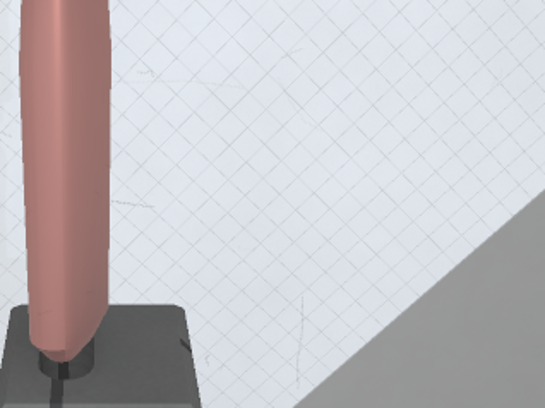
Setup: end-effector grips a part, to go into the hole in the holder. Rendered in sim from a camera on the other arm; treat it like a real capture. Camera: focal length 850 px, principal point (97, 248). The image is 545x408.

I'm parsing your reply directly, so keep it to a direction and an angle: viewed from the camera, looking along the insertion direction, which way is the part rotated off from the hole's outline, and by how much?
clockwise 26°
